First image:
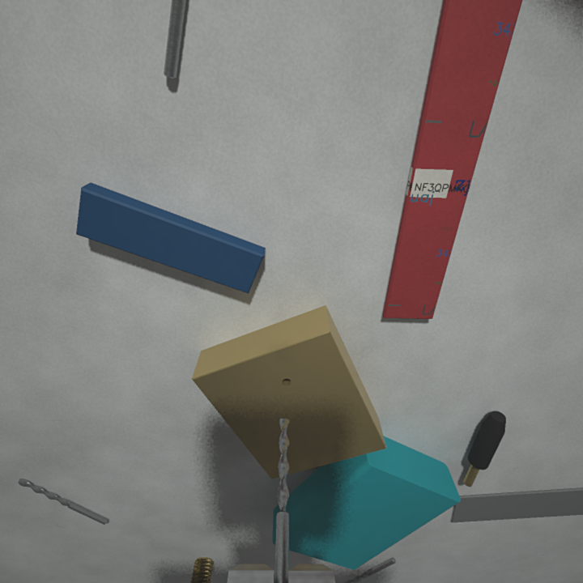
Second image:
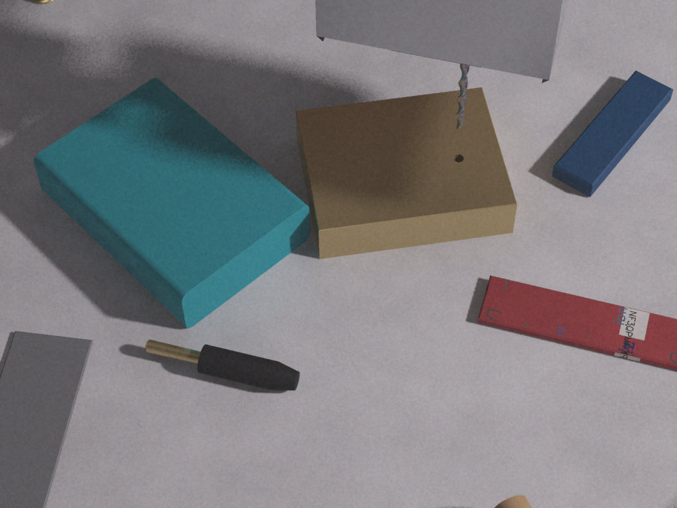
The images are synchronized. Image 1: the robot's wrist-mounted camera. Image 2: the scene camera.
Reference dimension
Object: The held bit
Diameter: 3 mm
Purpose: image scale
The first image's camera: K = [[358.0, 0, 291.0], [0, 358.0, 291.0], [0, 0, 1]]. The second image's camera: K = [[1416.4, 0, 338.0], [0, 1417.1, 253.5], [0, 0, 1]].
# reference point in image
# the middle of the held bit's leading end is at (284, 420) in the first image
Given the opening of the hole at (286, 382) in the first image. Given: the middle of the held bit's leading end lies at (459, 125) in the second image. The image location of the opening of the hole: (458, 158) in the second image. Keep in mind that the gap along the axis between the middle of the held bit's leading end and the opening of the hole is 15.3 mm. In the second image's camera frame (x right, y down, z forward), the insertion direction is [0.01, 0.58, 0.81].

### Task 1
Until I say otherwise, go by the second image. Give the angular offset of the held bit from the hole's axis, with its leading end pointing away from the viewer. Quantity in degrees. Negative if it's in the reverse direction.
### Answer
0
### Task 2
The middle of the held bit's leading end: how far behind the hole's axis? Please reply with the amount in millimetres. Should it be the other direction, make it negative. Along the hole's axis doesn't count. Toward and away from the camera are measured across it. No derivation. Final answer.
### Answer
0.6
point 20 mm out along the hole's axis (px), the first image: (285, 430)
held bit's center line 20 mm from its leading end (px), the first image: (283, 482)
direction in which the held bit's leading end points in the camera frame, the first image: [0.00, -0.51, 0.86]
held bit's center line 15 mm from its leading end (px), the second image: (462, 94)
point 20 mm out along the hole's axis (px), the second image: (462, 117)
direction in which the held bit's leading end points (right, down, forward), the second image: [0.01, 0.58, 0.81]
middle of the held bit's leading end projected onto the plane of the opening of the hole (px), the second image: (456, 156)
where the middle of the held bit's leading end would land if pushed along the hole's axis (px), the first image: (285, 384)
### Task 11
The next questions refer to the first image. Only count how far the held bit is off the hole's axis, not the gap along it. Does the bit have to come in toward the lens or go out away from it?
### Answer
in
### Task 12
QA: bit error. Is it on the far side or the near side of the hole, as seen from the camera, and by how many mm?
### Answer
Far side, 1.0 mm
